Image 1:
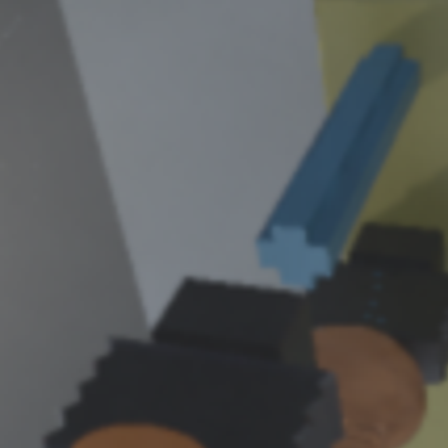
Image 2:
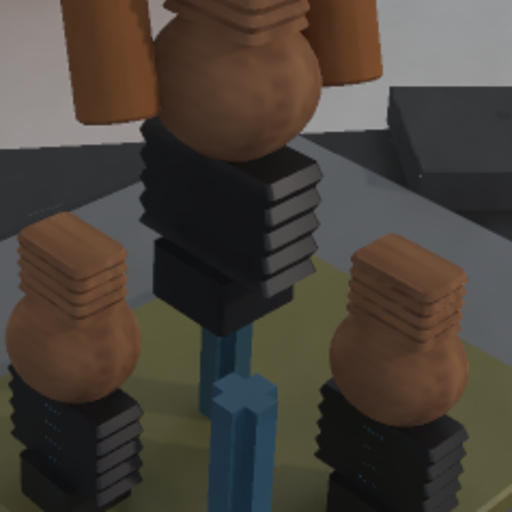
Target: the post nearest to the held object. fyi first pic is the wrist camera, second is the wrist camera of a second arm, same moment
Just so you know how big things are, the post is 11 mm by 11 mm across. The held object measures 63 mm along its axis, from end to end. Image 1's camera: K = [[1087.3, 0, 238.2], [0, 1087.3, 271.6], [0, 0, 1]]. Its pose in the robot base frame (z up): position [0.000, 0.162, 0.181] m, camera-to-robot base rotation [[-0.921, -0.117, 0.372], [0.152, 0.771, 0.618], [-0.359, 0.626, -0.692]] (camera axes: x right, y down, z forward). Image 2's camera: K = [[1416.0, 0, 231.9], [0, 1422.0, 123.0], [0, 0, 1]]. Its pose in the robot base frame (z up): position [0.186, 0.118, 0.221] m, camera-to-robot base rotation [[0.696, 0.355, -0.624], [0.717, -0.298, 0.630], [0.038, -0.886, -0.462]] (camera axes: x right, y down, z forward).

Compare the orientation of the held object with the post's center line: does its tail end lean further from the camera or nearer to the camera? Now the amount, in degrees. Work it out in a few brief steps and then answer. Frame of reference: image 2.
If it were straight, the held object would be seen about 56° from end-on
It's seen about 56° from end-on
Its tail end leans 56 - 56 = 0°
So: 0°
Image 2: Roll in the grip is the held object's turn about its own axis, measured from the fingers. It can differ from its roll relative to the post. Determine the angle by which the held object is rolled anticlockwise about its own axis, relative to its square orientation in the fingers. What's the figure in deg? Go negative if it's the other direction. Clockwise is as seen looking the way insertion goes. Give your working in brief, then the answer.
Across its leading end, its midline runs from (187, 274) to (259, 319)
Square in the fingers, that would run from (202, 269) to (244, 325)
So it's rolled about 20° anticlockwise
So: 20
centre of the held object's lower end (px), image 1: (252, 332)
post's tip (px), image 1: (292, 257)
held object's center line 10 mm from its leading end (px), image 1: (224, 386)
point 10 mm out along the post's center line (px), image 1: (269, 302)
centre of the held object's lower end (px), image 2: (222, 296)
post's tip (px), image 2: (245, 392)
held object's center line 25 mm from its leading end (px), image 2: (228, 163)
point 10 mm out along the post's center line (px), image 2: (247, 345)
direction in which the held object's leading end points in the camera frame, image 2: [-0.04, 0.89, 0.46]
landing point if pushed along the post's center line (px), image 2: (218, 397)
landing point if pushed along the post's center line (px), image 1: (303, 236)
